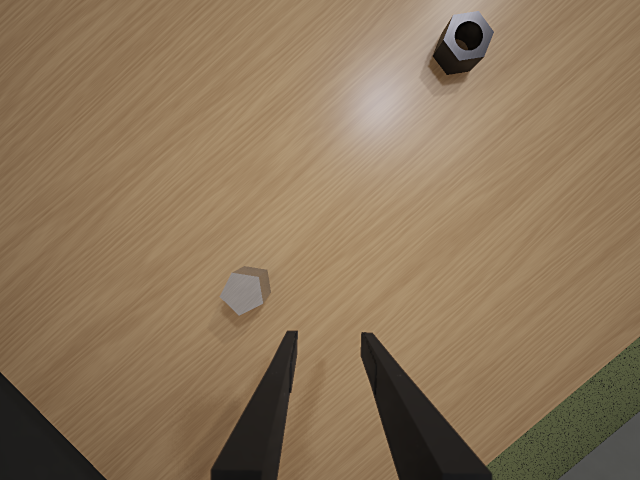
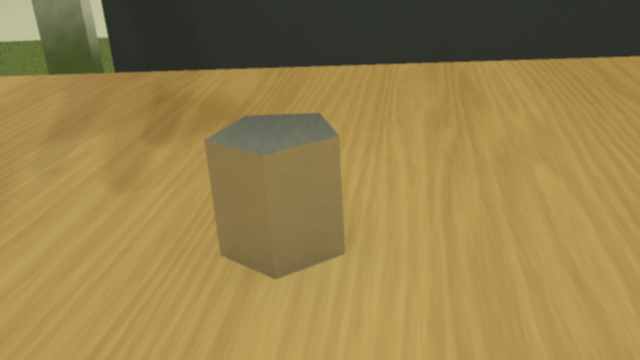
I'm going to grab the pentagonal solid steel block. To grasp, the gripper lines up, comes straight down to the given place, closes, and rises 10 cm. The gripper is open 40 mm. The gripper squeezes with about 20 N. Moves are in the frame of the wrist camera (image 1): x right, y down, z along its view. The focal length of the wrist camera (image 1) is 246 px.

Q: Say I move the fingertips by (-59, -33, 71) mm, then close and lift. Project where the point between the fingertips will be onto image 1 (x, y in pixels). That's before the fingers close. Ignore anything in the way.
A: (262, 275)

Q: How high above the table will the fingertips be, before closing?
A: 14 mm

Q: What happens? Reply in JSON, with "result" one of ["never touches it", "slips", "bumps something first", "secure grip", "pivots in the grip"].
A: {"result": "bumps something first"}
